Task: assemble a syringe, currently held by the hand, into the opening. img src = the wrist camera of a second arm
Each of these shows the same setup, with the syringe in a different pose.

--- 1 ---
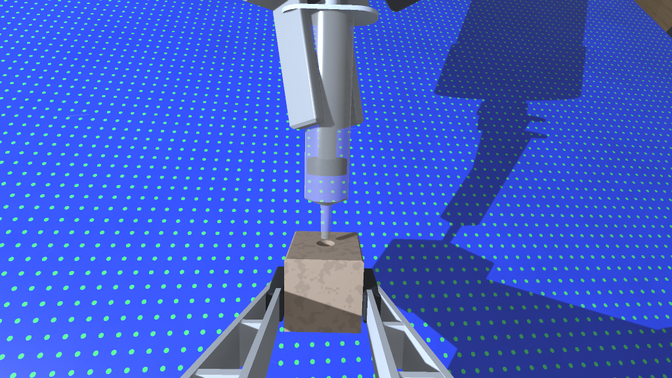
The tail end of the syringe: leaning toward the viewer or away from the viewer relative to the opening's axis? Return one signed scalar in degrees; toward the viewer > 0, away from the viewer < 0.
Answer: 0
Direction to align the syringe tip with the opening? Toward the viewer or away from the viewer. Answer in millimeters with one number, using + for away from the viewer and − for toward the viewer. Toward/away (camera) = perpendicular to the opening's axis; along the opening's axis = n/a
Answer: -0.1
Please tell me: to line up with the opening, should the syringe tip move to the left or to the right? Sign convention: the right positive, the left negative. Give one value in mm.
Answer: 0.1
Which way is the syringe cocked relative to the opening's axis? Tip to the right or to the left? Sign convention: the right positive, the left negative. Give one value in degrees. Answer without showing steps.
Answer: 0
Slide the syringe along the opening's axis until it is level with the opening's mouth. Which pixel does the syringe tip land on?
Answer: [325, 243]

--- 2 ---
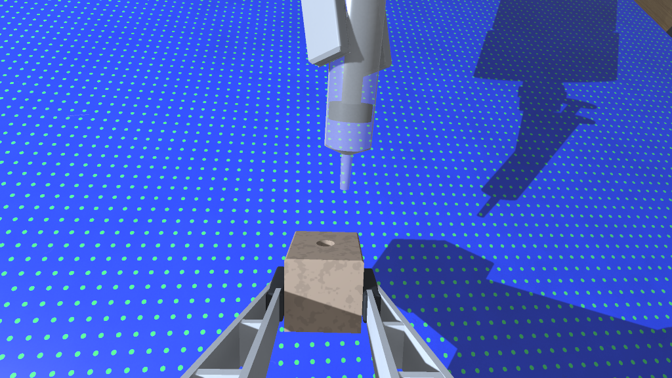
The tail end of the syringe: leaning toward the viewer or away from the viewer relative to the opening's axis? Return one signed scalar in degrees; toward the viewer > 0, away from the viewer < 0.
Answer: 8
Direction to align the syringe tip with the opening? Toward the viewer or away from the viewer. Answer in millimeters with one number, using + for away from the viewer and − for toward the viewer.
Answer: 3.1
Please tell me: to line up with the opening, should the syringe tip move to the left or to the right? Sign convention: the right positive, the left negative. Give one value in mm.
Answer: -7.2
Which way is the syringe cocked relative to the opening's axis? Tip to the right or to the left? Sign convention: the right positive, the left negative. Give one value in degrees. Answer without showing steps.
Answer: -2
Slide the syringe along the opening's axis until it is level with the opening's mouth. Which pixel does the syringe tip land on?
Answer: [342, 246]

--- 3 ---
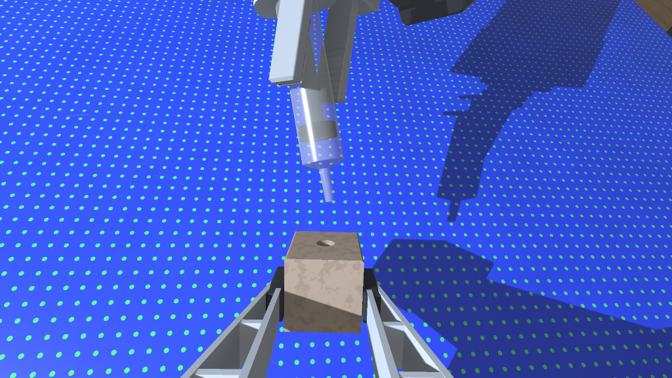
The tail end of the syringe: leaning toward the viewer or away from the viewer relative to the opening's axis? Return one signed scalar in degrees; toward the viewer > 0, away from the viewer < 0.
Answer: -10
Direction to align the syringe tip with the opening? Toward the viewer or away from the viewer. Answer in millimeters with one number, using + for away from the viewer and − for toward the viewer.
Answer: -6.3
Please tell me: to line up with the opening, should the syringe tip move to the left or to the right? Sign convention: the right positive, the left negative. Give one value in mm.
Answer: -1.5
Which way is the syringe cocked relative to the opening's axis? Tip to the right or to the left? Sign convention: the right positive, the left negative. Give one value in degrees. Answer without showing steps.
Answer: 11
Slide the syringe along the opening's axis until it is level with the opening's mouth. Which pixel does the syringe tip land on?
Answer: [329, 238]

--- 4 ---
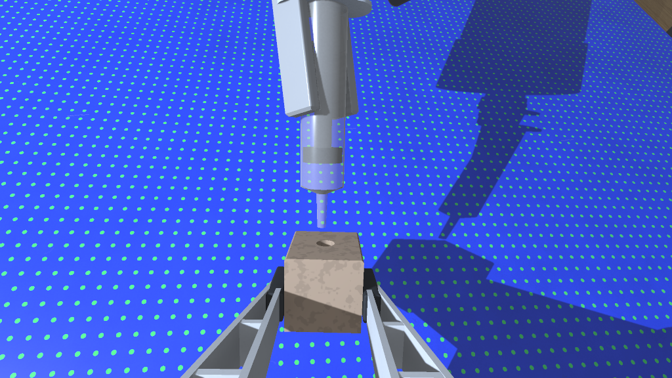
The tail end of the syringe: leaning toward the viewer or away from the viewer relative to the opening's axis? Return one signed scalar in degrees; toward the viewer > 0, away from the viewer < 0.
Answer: -1
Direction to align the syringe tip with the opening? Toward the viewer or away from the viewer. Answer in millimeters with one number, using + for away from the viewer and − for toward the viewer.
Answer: -1.7
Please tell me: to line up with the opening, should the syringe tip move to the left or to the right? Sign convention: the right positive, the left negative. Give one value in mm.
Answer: 1.8
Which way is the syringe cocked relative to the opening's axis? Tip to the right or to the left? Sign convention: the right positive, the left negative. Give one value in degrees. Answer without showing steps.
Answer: 0
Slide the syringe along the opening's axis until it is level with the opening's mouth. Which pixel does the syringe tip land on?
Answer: [321, 241]

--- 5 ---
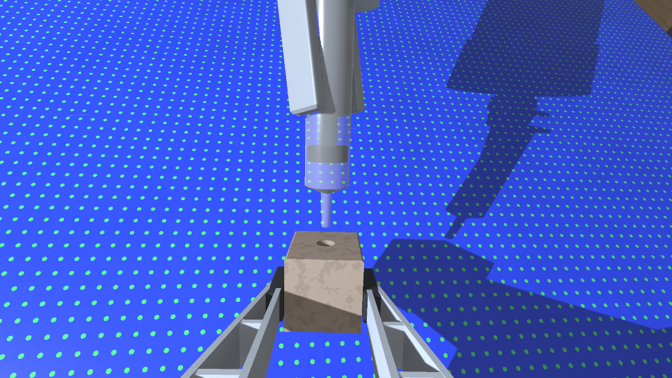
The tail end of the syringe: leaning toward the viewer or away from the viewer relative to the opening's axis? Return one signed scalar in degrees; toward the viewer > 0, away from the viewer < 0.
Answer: 0
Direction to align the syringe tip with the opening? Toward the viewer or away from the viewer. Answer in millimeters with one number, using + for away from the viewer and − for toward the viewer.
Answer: 0.0
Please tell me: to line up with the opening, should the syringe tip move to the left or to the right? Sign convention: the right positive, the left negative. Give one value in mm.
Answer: 0.0
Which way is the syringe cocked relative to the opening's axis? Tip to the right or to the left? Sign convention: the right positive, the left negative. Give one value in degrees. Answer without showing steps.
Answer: 0
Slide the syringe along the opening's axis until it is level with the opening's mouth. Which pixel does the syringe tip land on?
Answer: [325, 243]

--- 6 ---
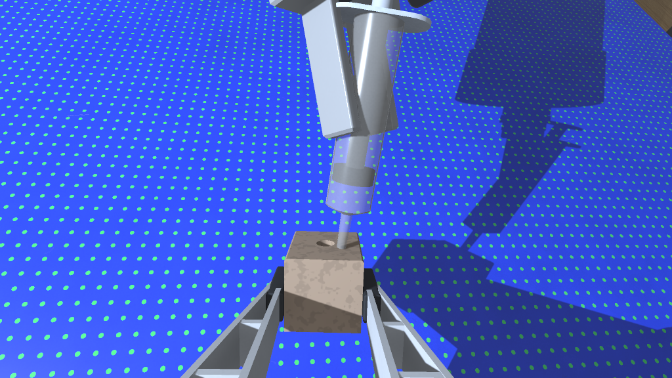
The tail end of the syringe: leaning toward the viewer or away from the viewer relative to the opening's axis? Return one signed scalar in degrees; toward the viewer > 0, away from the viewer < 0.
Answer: 2
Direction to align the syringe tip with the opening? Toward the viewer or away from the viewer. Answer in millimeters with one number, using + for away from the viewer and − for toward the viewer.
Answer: 5.5
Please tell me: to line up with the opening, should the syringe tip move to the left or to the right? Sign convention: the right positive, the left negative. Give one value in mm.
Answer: -6.6
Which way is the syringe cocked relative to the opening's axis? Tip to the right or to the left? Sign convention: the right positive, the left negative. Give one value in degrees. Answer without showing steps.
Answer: -7
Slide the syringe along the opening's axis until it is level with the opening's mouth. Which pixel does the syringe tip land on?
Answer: [341, 248]

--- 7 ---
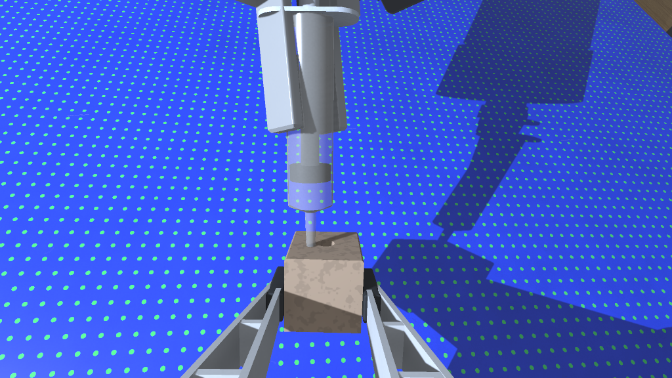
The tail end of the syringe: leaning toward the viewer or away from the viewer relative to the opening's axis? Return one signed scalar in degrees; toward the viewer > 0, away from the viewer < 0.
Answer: 1
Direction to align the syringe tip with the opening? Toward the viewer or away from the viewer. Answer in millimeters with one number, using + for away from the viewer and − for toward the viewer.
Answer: 3.3
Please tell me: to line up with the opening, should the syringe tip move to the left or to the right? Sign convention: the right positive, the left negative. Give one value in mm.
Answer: 6.2
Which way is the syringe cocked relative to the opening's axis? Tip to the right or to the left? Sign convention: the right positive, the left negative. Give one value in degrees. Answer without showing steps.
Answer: 1
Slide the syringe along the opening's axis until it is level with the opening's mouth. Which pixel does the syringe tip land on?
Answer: [310, 245]

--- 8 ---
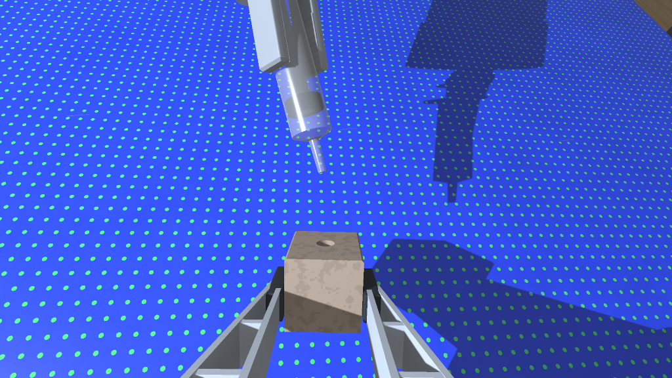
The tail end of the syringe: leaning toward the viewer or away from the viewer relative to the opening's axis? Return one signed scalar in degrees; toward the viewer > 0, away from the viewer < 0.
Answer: -14
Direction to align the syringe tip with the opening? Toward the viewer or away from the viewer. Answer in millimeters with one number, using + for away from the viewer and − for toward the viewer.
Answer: -9.9
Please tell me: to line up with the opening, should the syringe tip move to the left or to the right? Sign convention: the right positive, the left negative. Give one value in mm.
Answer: 2.0
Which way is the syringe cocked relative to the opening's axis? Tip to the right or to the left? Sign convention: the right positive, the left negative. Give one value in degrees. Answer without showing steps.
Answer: 16
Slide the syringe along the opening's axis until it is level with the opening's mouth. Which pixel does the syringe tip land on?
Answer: [321, 235]
